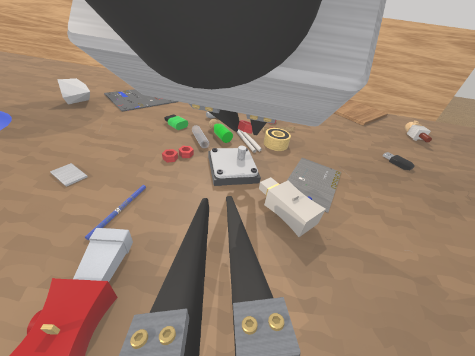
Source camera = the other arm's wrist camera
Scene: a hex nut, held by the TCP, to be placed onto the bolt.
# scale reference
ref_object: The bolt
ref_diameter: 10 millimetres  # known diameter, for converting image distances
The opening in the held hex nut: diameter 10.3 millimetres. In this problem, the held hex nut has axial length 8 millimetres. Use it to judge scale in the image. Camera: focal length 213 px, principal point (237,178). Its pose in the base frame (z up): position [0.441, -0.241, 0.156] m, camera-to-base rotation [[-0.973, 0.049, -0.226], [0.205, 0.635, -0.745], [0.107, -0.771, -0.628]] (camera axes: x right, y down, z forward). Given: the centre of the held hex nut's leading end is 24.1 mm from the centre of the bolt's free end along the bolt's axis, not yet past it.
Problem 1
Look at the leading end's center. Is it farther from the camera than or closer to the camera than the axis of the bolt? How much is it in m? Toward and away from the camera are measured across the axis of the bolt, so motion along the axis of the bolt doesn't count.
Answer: Hard to tell from this view: probably between 0.0060 m closer and 0.0040 m farther. A closer look or another angle would help.

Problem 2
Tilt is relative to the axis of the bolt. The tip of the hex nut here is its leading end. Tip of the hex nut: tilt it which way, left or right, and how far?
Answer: 11° to the right

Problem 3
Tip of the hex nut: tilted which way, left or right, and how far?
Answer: 11° to the left

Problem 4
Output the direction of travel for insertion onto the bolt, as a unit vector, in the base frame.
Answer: [0.00, 0.00, -1.00]

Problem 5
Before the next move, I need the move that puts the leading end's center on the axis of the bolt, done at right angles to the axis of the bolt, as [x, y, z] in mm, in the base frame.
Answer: [-0.9, -4.3, 0.0]

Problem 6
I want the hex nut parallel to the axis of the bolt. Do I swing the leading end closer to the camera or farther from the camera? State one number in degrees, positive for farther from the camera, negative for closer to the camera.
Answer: 14

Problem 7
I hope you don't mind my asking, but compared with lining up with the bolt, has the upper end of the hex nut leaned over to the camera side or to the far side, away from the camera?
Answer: Far side

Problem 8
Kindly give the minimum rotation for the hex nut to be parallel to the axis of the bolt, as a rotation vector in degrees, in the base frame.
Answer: [-10, 15, 0]
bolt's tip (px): (242,147)
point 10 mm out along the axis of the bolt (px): (243,140)
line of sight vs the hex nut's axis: 78°
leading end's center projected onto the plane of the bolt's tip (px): (242,149)
